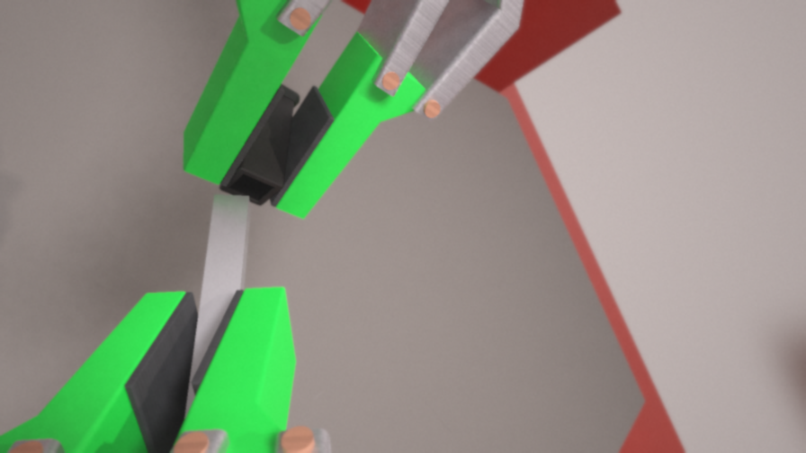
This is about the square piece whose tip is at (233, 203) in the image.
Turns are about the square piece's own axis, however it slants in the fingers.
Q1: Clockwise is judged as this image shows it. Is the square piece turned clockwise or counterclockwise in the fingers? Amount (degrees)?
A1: clockwise, 12°
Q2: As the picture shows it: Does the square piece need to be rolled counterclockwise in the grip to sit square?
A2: yes
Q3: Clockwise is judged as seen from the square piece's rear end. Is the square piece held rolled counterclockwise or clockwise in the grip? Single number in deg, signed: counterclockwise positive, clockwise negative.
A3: -12
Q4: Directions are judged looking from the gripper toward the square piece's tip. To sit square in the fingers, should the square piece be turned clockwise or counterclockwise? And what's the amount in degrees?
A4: counterclockwise, 12°
